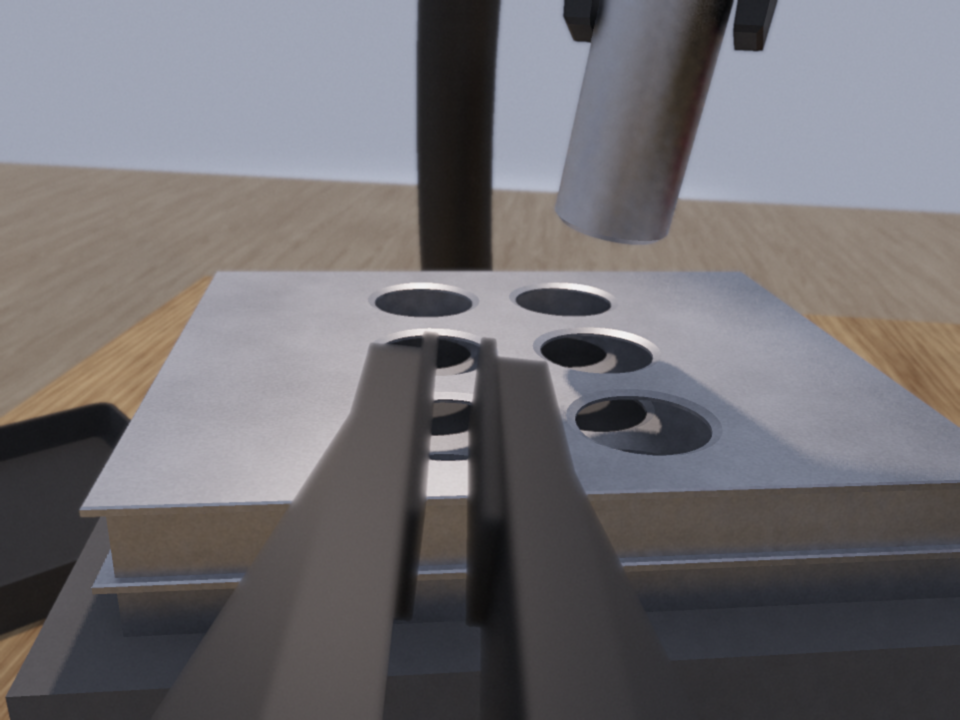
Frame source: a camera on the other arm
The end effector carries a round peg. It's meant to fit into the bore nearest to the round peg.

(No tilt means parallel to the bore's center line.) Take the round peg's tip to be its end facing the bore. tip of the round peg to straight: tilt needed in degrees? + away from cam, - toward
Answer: -4°
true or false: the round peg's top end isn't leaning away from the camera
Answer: true
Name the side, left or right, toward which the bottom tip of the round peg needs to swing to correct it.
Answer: right
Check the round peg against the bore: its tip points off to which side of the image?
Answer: Left
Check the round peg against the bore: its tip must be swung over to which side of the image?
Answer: Right
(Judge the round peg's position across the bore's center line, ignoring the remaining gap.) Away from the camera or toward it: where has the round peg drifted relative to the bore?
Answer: Away from it
